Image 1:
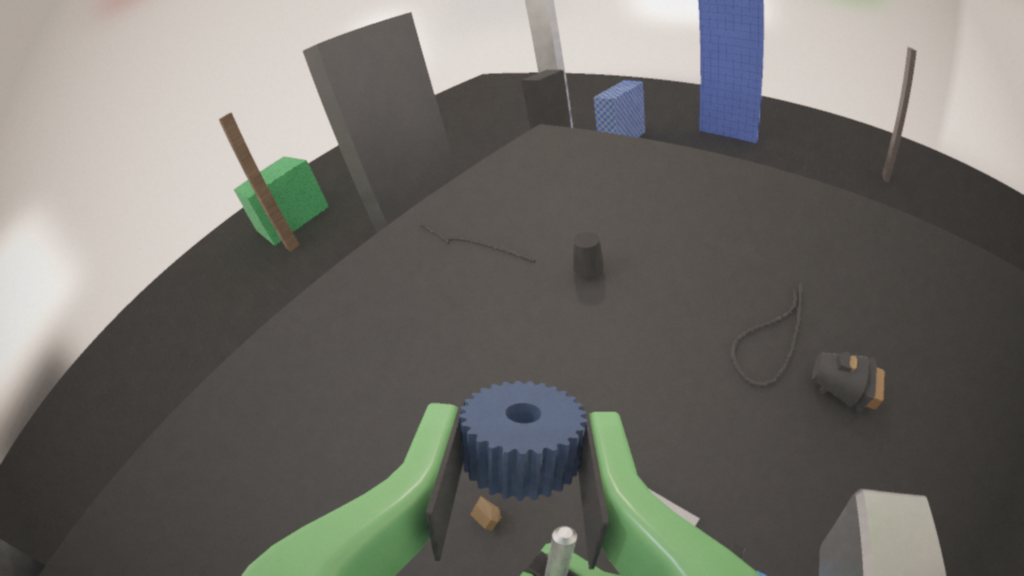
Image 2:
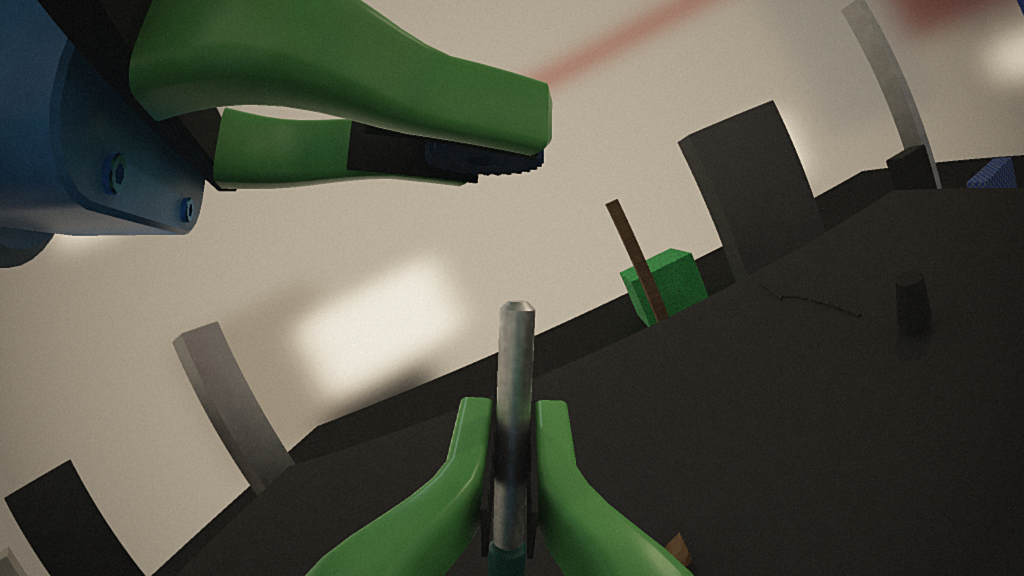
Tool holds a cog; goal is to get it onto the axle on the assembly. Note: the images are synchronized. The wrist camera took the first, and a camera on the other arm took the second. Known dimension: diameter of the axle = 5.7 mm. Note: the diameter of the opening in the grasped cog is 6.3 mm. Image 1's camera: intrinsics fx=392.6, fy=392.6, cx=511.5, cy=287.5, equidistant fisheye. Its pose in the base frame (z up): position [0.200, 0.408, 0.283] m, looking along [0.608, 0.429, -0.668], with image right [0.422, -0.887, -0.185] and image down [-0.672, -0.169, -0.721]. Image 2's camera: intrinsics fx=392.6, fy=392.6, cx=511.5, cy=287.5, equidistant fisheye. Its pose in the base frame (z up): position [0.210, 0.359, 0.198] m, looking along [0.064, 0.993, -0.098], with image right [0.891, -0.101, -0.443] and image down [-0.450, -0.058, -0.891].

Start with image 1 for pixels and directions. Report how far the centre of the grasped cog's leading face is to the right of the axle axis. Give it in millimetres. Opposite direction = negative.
-11.1
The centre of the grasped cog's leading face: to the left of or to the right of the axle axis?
Left
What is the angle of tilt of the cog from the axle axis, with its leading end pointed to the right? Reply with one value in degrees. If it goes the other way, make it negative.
1
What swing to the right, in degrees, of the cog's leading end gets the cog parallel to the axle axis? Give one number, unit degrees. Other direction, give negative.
-1
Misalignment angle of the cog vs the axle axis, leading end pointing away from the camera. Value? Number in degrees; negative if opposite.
0
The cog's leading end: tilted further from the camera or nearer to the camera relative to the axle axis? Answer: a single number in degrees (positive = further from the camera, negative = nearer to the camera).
0
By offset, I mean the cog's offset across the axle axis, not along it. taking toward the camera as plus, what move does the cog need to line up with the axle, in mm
-2.7 mm
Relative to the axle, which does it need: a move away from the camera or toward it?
away
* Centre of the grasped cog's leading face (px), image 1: (520, 458)
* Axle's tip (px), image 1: (565, 532)
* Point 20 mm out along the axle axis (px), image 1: (577, 472)
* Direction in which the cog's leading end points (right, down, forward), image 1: [-0.03, 0.96, 0.29]
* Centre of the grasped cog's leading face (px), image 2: (484, 161)
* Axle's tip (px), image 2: (517, 301)
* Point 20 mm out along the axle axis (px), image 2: (522, 175)
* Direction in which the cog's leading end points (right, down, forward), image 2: [-0.03, 1.00, 0.04]
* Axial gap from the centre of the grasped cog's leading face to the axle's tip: 24.6 mm
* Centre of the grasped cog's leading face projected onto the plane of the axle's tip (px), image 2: (478, 295)
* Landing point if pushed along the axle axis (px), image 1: (515, 535)
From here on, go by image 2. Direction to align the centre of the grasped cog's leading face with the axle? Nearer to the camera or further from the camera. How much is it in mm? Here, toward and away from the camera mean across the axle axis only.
Nearer, 9.4 mm
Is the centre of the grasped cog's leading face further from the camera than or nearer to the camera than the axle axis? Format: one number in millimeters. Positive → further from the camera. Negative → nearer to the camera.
9.4
